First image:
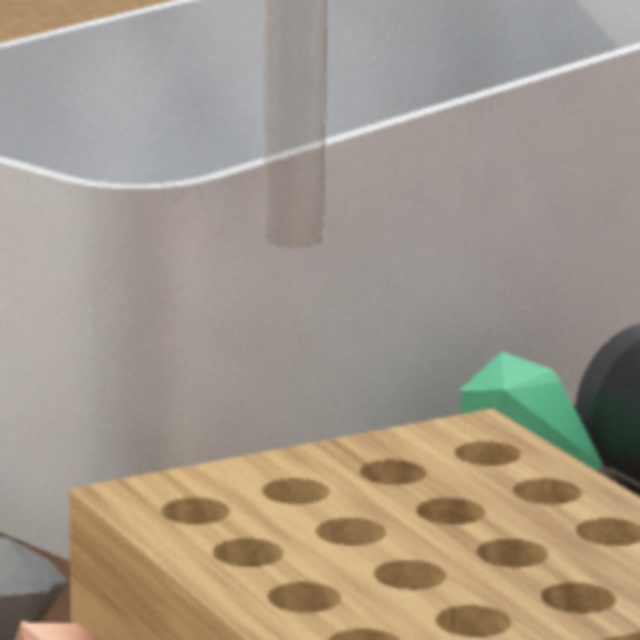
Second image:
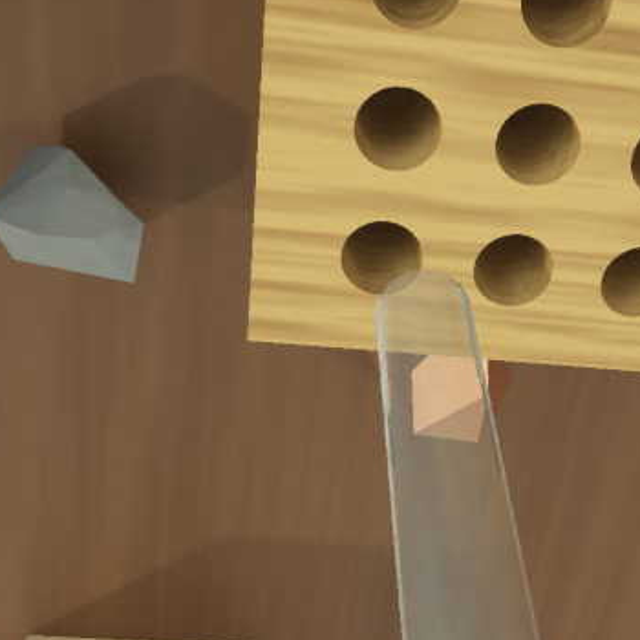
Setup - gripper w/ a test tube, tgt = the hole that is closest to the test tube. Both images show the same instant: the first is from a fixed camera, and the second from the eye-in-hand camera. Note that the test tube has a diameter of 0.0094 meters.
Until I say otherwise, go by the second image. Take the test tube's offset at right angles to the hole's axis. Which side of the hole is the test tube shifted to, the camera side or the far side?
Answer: The far side, 0.8 mm.
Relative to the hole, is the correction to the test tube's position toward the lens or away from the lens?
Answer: Toward the lens
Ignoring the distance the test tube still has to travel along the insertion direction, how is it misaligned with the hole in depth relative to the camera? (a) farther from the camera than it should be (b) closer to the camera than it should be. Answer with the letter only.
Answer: a
